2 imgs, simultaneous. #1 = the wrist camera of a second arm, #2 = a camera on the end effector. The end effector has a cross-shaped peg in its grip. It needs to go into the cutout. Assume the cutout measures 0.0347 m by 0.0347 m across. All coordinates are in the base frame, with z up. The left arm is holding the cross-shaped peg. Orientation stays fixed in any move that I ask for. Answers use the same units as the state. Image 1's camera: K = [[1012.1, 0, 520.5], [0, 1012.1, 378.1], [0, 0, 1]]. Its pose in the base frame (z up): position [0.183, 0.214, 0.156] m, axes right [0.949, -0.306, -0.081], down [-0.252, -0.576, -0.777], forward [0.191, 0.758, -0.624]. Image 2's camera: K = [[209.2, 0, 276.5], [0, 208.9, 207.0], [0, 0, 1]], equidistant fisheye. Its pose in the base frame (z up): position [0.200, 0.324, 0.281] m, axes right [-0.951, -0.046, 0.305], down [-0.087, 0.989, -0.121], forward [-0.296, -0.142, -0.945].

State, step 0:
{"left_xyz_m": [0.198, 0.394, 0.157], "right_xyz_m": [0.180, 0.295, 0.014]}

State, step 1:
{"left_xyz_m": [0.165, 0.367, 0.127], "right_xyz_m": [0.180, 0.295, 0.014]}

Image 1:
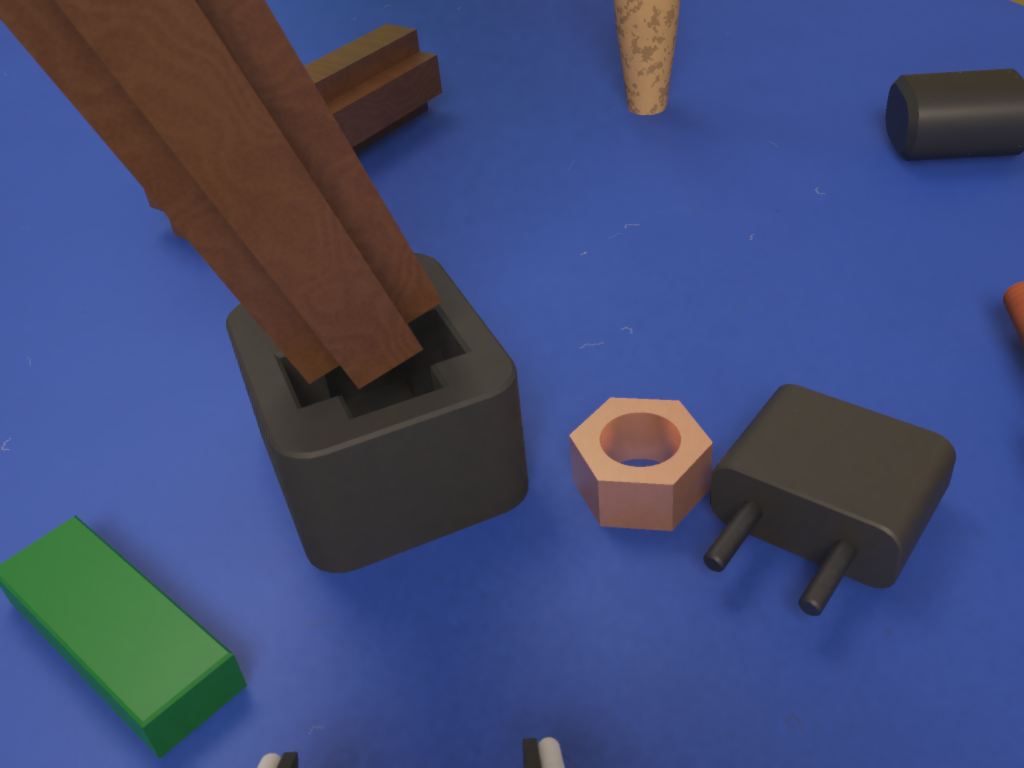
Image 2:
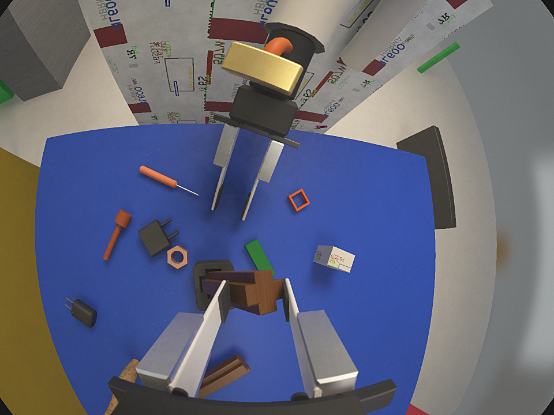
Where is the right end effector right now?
[0.180, 0.295, 0.014]
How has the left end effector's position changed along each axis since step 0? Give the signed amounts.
[-0.033, -0.027, -0.030]
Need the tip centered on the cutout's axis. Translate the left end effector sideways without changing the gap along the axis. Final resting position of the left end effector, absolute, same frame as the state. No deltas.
[0.165, 0.368, 0.127]
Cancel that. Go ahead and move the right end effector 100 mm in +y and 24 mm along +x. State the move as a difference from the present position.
[0.024, 0.100, 0.000]
